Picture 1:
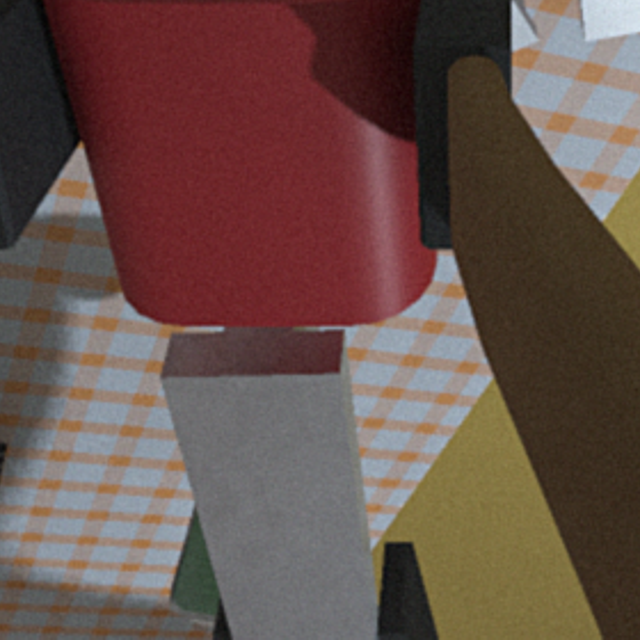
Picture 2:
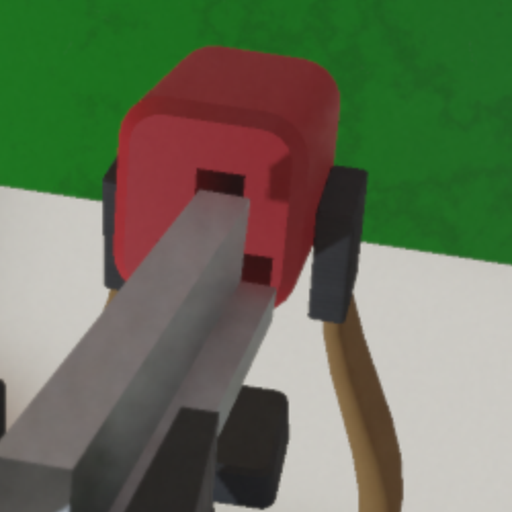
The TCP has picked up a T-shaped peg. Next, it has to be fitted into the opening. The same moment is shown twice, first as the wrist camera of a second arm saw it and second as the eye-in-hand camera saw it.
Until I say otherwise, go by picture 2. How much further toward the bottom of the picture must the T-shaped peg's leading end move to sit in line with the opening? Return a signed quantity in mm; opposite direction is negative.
1.2

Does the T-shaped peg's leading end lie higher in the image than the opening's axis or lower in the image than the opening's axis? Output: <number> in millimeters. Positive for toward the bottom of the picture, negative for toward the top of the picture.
-1.2

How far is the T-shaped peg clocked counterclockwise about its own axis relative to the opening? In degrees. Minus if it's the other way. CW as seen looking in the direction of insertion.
-1.6

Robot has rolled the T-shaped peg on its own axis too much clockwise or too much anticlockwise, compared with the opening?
clockwise

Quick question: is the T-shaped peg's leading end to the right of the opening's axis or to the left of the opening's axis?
right

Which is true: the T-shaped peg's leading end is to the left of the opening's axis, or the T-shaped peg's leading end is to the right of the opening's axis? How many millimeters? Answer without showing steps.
3.7 mm right

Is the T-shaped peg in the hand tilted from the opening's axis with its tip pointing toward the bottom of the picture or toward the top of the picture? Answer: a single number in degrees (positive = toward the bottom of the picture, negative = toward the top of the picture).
2.0

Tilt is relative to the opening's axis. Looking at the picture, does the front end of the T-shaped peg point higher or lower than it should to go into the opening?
lower
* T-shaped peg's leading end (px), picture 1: [263, 302]
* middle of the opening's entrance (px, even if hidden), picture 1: [276, 222]
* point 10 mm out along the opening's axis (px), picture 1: [285, 283]
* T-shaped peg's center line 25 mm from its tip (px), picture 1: [285, 424]
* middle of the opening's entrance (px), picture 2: [216, 227]
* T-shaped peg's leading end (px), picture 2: [218, 253]
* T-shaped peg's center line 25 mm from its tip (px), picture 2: [181, 310]
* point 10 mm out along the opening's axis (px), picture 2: [203, 248]
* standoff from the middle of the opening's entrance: 15.2 mm
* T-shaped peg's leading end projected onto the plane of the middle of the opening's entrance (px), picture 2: [237, 221]
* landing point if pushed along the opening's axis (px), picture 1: [247, 211]

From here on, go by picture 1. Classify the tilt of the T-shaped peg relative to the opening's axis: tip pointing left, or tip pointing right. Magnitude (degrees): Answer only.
0.4° left
